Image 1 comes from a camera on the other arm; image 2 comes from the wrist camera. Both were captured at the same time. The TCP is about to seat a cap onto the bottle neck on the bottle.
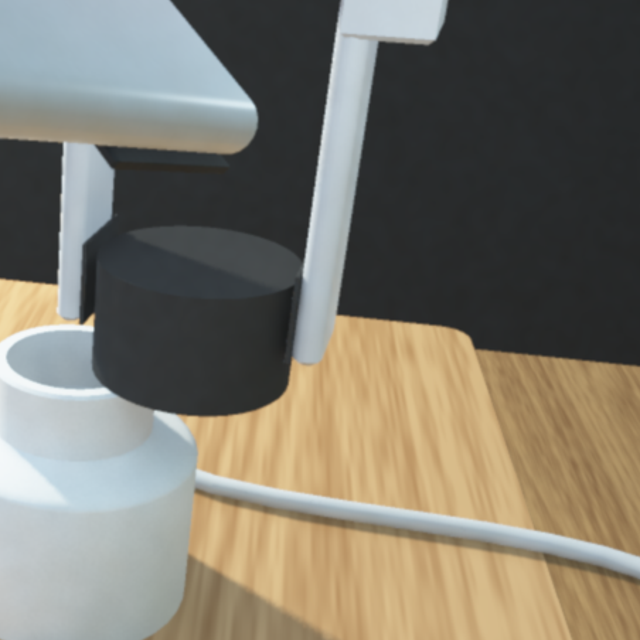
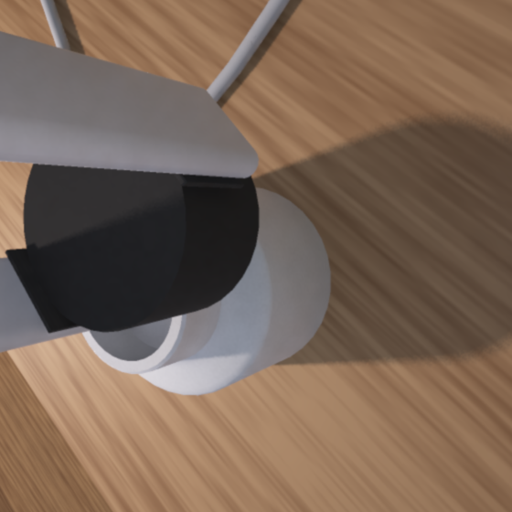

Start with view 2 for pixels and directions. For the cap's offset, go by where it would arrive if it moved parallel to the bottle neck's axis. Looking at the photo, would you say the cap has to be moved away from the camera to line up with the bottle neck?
Yes
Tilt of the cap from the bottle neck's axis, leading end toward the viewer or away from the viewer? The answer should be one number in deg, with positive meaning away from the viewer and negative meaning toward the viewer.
0
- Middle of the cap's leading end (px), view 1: (188, 370)
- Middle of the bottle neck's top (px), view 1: (73, 357)
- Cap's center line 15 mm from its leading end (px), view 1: (194, 309)
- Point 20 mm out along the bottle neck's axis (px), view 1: (77, 277)
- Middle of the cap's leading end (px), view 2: (173, 219)
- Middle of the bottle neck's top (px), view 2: (122, 300)
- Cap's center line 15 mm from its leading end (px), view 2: (132, 220)
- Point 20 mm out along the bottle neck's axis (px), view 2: (65, 311)
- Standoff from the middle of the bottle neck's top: 0.0002 m
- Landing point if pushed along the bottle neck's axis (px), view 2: (174, 219)
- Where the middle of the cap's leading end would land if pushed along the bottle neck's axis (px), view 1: (188, 370)
